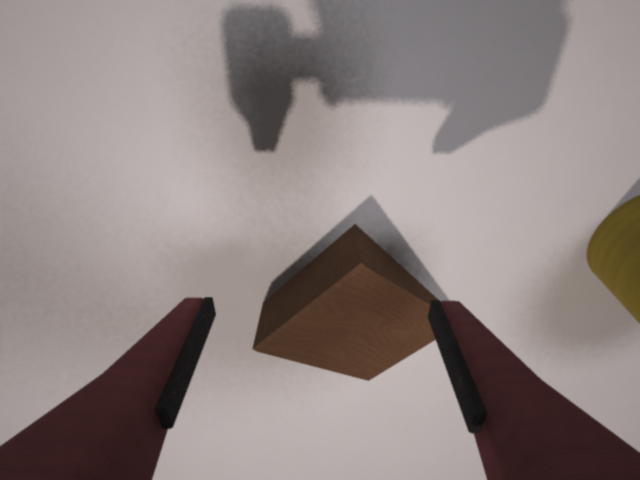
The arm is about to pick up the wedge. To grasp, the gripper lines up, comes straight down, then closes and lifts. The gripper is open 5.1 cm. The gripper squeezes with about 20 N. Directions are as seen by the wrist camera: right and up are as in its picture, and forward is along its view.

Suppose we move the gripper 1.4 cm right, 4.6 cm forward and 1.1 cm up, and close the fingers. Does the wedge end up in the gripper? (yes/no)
no

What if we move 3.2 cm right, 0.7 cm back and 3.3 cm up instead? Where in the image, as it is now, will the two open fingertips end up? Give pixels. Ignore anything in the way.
[352, 158] and [586, 160]

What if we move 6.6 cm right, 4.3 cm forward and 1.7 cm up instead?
[432, 234] and [574, 236]
